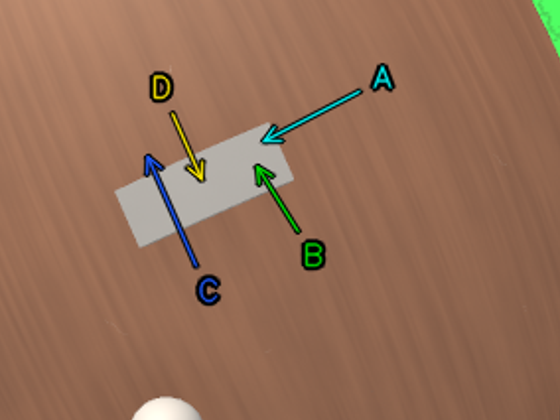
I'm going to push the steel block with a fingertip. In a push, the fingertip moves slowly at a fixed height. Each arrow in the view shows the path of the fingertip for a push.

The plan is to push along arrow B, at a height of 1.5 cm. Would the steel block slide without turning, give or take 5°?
No
